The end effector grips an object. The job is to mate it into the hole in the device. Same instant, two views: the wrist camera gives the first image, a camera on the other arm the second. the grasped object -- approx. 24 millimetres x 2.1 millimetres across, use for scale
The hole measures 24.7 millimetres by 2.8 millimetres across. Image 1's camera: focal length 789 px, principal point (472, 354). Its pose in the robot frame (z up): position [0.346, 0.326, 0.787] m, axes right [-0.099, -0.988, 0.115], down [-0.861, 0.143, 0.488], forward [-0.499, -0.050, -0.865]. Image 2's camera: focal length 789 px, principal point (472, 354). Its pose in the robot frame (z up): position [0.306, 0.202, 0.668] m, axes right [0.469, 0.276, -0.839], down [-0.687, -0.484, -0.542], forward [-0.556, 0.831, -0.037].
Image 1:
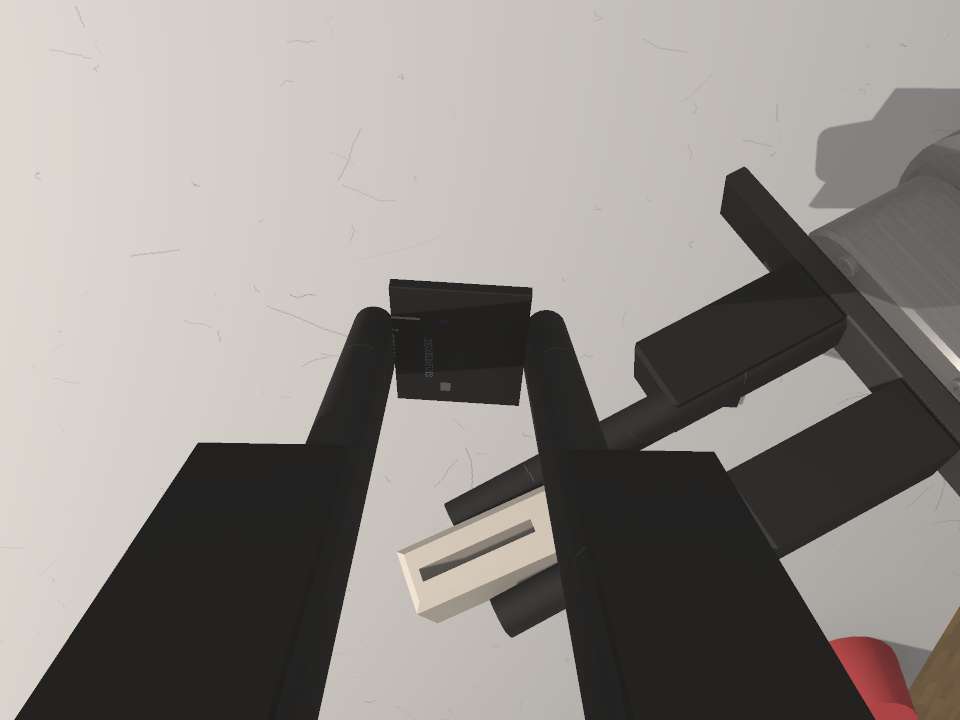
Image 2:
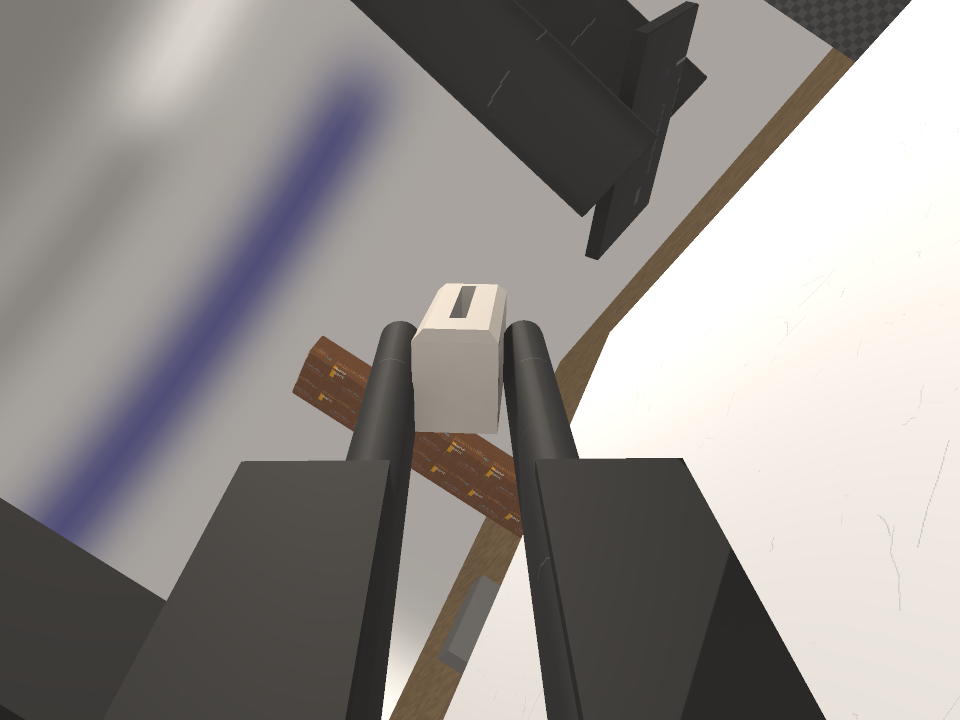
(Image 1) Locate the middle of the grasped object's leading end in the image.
(458, 398)

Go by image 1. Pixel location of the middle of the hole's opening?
(476, 550)

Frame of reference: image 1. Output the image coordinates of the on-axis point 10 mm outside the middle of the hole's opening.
(464, 539)

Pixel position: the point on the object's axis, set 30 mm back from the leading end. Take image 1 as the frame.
(460, 295)

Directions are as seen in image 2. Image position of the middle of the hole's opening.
(463, 300)

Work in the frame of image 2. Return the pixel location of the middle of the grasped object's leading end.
(618, 229)

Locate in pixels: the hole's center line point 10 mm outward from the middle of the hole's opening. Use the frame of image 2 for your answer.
(463, 244)

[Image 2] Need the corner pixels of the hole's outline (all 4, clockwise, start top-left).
(462, 285), (476, 286), (465, 318), (449, 317)

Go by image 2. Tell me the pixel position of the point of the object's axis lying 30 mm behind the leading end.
(665, 31)

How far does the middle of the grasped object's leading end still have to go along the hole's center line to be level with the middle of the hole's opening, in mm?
14.4 mm

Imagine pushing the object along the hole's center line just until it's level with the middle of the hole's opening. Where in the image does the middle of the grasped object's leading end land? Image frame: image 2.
(613, 317)

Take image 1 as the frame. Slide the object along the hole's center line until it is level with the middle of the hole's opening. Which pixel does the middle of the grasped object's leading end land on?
(475, 423)

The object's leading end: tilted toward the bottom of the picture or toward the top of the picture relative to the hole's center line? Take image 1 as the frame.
Down

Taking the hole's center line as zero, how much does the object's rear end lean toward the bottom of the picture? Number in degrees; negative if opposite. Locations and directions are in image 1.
-13

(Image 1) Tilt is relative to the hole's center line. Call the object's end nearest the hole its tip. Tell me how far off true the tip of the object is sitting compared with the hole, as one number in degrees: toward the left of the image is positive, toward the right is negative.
15°

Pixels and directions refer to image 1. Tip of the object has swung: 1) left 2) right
1

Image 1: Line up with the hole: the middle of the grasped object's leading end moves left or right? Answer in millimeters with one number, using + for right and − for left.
+0.2

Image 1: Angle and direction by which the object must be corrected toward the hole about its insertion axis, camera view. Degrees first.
23° counterclockwise

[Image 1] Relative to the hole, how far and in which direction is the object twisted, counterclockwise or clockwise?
It's twisted 23° clockwise.

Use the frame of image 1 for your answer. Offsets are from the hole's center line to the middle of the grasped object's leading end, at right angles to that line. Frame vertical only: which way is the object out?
Toward the top

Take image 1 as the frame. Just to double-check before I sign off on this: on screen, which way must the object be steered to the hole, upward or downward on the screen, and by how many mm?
Downward, 27.1 mm

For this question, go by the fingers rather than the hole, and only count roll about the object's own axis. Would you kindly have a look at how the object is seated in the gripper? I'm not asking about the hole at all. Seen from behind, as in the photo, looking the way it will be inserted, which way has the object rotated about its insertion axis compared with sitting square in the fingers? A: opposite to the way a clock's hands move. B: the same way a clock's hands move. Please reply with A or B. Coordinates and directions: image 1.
B

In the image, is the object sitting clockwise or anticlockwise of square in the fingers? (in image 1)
clockwise
